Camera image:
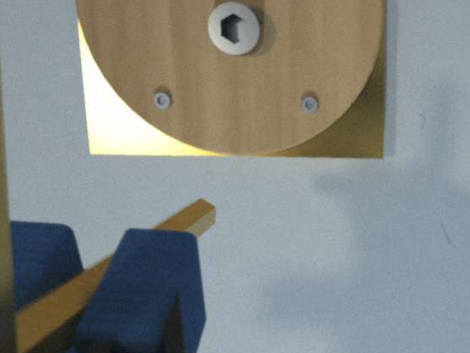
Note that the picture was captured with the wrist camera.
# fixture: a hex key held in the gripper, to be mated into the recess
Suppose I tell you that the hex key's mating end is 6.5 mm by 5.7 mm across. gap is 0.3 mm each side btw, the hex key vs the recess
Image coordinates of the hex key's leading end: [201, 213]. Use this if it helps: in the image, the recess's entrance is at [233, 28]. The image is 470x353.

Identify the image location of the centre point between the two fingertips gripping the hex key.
[110, 274]
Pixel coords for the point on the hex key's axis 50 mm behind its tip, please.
[109, 281]
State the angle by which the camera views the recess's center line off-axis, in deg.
10.7°
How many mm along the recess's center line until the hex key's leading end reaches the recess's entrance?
Hard to tell when looking along the axis: probably 32 to 51 mm. A side view would settle it.
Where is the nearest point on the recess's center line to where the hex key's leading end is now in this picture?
[196, 7]
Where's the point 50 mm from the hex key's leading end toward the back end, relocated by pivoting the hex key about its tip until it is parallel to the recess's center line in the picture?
[115, 281]
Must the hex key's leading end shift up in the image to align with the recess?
yes
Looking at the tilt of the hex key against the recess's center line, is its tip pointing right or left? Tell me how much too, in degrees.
right, 0.8°
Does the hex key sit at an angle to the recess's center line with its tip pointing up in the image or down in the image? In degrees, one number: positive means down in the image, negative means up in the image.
0.0
